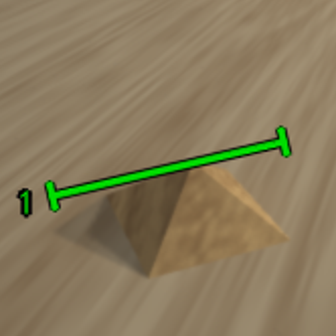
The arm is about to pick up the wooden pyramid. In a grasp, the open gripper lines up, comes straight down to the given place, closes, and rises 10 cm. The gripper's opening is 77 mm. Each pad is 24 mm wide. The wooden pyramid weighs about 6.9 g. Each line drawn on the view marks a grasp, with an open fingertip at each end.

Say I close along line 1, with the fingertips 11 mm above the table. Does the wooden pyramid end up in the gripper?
No.
